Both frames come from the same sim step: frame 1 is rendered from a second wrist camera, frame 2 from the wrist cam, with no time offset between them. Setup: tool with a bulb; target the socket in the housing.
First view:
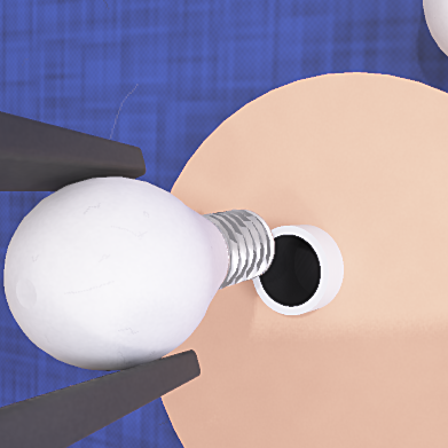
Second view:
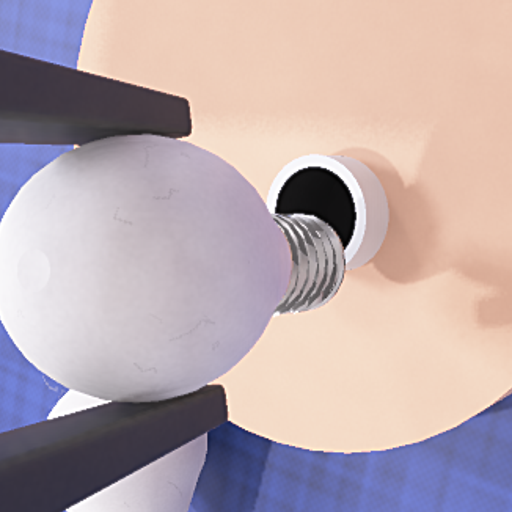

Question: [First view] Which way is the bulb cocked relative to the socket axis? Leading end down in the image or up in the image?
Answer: up
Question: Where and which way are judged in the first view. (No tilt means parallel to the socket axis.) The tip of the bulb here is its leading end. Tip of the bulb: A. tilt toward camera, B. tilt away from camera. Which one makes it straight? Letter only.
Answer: B
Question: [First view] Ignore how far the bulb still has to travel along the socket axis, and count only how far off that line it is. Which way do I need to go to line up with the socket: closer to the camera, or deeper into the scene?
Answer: Closer to the camera.
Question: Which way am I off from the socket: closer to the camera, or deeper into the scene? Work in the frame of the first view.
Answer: Deeper into the scene.
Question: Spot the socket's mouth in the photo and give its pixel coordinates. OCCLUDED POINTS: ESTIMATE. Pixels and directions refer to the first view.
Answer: (288, 270)
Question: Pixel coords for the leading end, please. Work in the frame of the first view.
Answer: (247, 243)
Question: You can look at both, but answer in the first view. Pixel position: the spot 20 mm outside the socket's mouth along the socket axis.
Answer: (239, 279)
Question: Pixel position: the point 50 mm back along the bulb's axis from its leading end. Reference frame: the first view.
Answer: (55, 286)
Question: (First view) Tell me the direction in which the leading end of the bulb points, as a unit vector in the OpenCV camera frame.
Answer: [0.43, -0.14, 0.89]
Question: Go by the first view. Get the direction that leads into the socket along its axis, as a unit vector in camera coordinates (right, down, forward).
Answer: [0.39, -0.05, 0.92]
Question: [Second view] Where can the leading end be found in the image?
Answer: (305, 263)
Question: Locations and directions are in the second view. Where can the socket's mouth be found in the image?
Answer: (314, 215)
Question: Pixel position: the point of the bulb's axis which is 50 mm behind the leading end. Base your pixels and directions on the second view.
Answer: (69, 269)
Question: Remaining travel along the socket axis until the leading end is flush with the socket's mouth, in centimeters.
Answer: 0.90 cm
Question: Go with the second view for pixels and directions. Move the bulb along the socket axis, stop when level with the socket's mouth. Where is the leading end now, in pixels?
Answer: (335, 258)
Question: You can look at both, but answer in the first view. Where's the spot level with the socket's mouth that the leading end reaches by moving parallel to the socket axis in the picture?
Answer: (268, 241)
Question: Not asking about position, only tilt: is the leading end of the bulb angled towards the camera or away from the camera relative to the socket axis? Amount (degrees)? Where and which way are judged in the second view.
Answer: away, 3.8°
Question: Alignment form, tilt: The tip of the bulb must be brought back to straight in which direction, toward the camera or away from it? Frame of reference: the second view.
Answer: The tip must be brought back 3.8° toward the camera.
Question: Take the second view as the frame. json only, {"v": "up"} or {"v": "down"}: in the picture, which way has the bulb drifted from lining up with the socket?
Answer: {"v": "down"}
